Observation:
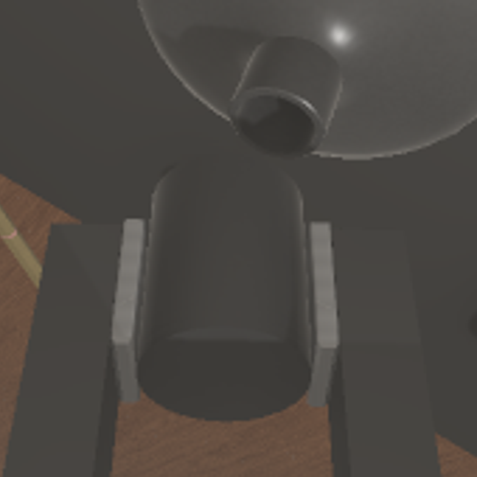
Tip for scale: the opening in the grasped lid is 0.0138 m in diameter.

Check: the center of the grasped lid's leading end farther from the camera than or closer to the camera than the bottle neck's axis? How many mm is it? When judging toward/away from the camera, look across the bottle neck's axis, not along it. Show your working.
Leading end at (227, 205), bottle neck at (275, 125)
Gap along the axis ≈ 9.8 mm
Pushed straight on, it lands at (250, 147)
Its miss has a component of 29.9 px farther from the camera
Scale that way ≈ 5.08 px/mm
Offset = 29.9 / 5.08 = 5.9 mm
So: farther, 5.9 mm

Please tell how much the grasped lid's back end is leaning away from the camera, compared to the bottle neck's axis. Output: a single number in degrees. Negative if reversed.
-10

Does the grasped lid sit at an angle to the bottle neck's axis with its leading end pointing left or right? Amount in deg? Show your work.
Leading end at (227, 205)
20 mm back along its center line: (224, 341)
If it were straight, that would be at (171, 343)
The difference has a component of 48.4 px right
At about 9.13 px/mm, that's 48.4 / 9.13 = 5.3 mm
Its back end leans asin(5.3 / 20) = 15° that way, so its leading end points left
So: left, 15 degrees
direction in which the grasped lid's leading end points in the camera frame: [0.03, -0.75, 0.66]
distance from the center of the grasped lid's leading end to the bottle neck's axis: 6.2 mm
